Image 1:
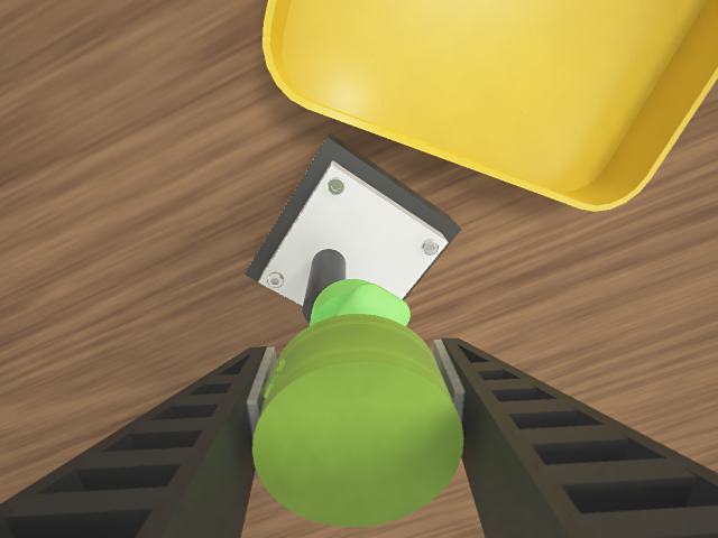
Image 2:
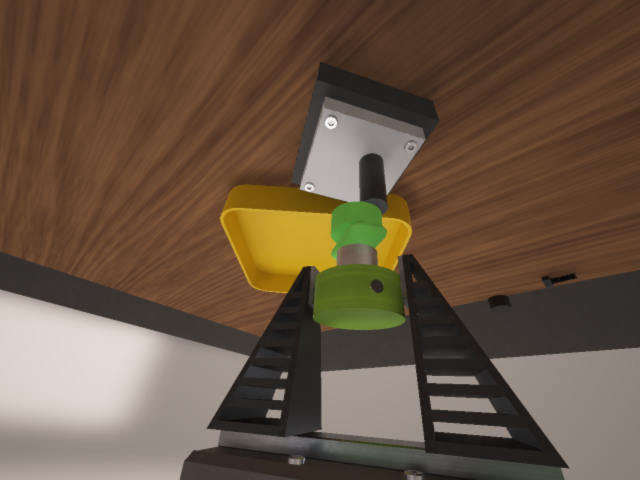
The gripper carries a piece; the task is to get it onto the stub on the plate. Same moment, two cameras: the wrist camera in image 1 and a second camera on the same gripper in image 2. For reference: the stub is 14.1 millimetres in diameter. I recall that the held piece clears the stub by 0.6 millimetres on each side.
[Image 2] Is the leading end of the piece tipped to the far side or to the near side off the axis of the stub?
Near side
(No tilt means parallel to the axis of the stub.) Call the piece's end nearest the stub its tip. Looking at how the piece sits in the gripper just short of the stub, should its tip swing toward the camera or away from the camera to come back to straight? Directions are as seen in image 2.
Its tip should swing 6° away from the camera.
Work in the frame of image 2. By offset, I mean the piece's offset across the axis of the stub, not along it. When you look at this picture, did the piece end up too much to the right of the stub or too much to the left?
left
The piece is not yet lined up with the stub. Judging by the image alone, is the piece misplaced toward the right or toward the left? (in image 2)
Toward the left
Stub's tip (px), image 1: (324, 310)
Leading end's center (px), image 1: (352, 315)
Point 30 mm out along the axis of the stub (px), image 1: (317, 375)
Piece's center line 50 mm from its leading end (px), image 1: (359, 442)
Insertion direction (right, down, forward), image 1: [-0.04, -0.41, 0.91]
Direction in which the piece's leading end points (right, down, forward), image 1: [-0.05, -0.32, 0.95]
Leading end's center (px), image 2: (356, 216)
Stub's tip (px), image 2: (373, 208)
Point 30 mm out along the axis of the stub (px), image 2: (376, 258)
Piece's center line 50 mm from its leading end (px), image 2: (358, 315)
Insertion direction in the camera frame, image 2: [0.08, -0.81, 0.58]
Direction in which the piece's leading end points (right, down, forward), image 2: [0.05, -0.87, 0.50]
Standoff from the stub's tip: 3.6 mm
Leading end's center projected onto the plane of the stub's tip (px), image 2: (356, 211)
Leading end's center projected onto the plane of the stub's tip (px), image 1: (352, 309)
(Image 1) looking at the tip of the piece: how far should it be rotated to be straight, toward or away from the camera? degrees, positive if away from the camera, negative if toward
-6°
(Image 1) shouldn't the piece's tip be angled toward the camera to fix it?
yes
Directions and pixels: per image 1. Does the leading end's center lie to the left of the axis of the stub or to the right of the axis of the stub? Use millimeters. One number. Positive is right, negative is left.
9.0
